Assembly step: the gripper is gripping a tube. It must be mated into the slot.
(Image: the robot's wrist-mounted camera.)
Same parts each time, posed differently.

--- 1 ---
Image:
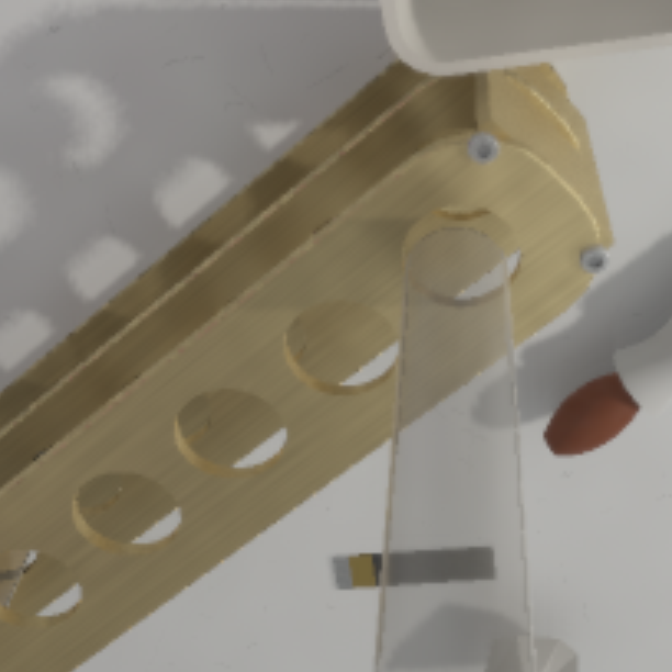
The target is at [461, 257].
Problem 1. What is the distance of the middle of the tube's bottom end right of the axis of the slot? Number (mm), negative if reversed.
-1
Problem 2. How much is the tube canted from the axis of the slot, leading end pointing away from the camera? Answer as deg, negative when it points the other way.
-0.6
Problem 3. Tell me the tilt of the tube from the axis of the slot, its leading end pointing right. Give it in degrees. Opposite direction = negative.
+0.2

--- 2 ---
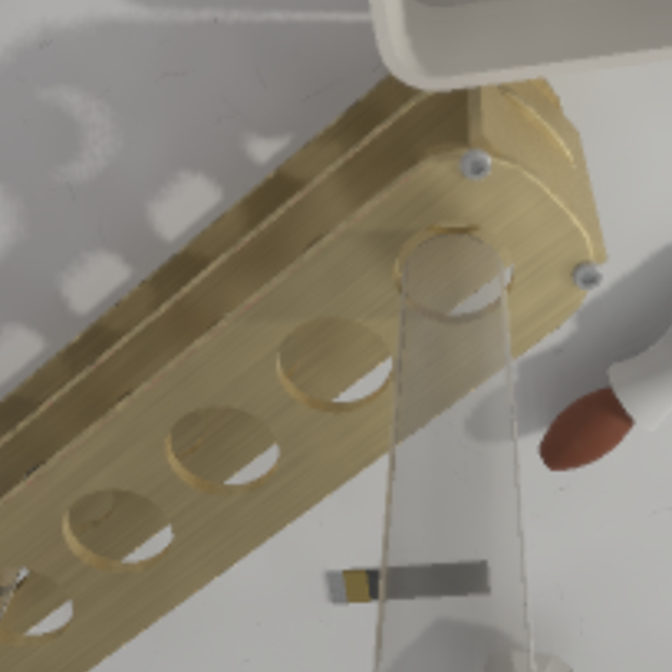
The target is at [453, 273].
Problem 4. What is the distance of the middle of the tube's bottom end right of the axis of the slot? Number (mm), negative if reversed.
0
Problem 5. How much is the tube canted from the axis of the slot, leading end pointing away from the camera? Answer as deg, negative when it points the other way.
0.0
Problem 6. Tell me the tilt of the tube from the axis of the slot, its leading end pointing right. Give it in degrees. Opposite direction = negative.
0.0

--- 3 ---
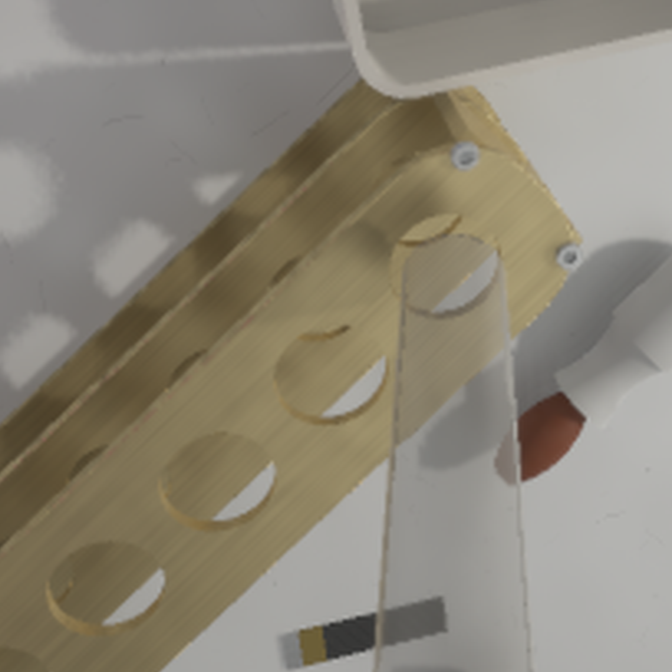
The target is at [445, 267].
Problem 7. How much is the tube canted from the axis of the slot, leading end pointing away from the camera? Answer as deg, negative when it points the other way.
-1.3
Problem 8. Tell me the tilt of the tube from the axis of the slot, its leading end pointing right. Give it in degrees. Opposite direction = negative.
+12.7

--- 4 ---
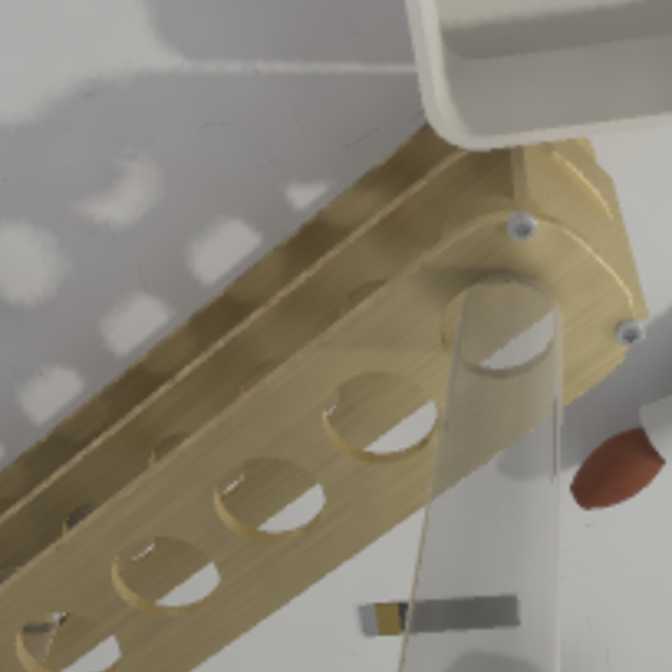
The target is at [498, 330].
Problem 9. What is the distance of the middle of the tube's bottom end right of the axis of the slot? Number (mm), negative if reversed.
+2
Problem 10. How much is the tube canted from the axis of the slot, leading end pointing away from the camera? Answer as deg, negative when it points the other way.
+5.6
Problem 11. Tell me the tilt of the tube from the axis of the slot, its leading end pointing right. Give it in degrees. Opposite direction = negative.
+5.1

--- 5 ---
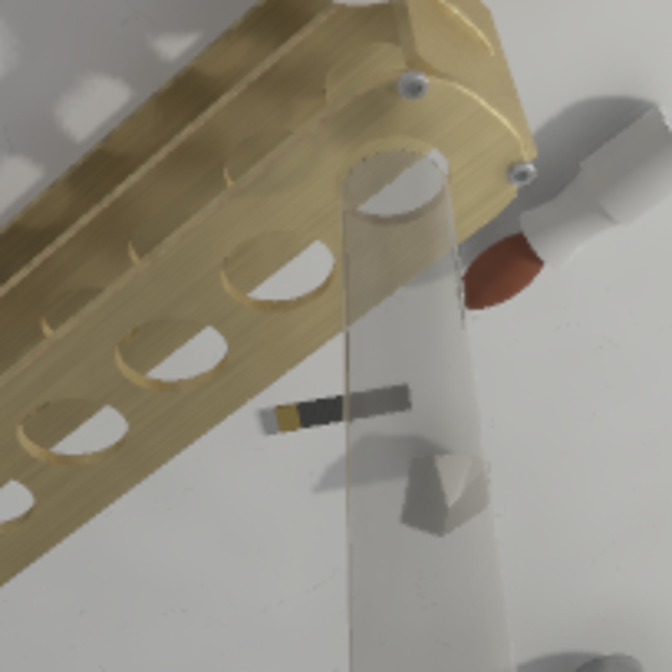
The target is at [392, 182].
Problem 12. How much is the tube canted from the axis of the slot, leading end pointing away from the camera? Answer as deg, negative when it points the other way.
+0.4
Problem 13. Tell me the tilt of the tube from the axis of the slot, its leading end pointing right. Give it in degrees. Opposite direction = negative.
+3.3

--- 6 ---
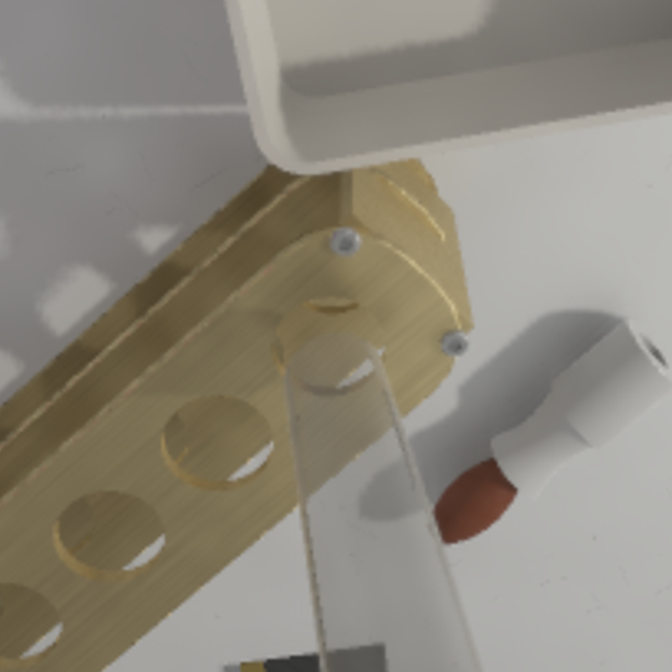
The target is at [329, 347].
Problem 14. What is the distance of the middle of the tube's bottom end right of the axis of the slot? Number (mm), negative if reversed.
+1
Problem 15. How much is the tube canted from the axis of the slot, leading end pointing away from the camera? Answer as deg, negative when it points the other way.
+8.2
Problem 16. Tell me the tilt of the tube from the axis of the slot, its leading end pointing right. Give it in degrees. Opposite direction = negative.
-7.0

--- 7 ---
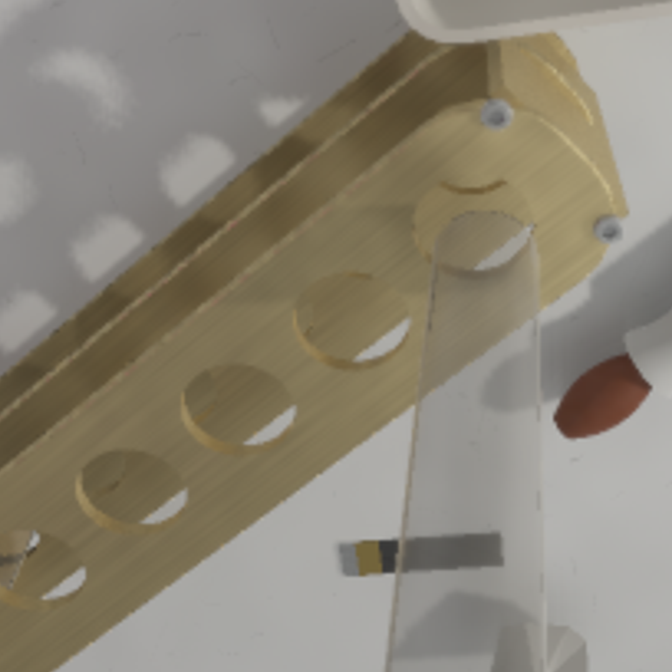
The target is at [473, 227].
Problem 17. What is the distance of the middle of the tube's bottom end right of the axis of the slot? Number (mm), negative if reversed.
+2
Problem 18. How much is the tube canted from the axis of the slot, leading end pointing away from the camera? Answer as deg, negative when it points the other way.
-3.2
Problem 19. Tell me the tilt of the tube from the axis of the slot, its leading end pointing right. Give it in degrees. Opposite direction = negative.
+3.3

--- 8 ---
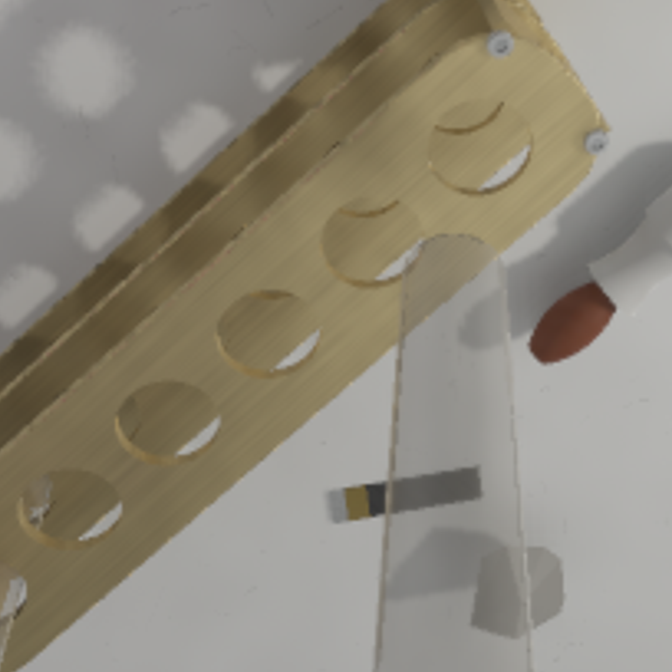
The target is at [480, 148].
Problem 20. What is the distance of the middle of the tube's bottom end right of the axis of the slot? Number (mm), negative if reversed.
-11
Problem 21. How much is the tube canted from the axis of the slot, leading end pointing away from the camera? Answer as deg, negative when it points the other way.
-0.2
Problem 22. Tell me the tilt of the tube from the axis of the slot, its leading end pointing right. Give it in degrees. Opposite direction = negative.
+7.7
